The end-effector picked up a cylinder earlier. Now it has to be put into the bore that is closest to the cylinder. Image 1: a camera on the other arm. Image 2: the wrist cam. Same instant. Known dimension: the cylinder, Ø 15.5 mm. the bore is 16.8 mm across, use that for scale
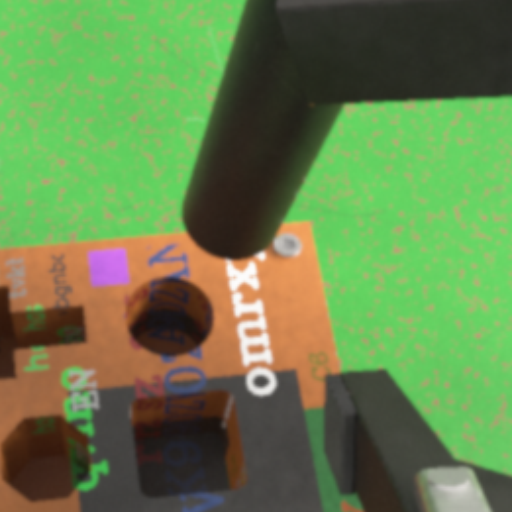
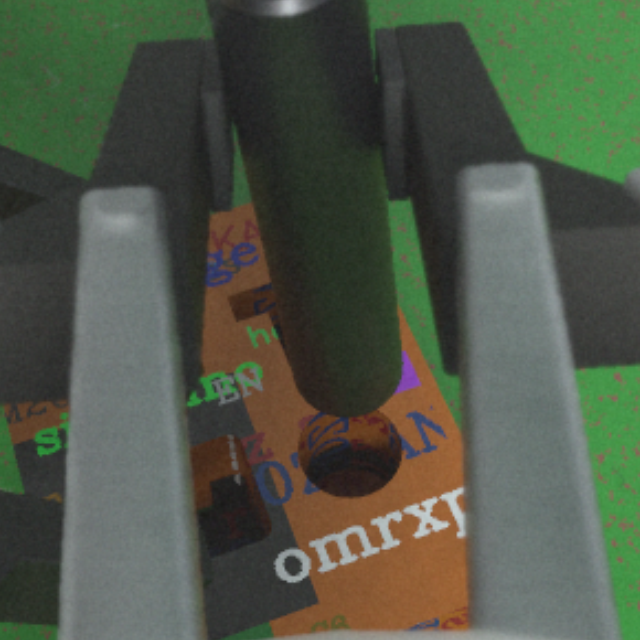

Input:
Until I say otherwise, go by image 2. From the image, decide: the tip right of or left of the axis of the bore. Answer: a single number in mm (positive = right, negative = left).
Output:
0

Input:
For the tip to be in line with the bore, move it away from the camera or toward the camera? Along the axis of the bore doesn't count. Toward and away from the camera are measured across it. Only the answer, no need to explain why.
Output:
away

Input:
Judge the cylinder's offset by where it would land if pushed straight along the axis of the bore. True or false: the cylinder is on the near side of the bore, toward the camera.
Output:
True

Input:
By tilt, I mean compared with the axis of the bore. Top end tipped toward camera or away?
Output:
toward

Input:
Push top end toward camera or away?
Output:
away
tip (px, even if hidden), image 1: (229, 218)
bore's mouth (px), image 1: (169, 316)
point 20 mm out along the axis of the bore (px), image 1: (175, 263)
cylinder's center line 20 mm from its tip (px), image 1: (257, 150)
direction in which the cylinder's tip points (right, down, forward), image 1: [-0.12, 0.31, 0.94]
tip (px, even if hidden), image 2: (348, 368)
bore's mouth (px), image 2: (349, 449)
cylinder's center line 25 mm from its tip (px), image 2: (333, 281)
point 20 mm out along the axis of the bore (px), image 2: (347, 383)
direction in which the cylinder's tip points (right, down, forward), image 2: [0.10, 0.61, 0.79]
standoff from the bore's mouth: 37 mm
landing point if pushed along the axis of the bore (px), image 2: (352, 492)
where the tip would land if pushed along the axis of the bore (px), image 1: (209, 323)

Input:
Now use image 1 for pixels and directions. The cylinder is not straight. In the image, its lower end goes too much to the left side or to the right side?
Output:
left

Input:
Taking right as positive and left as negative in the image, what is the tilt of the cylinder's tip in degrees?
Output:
-6°
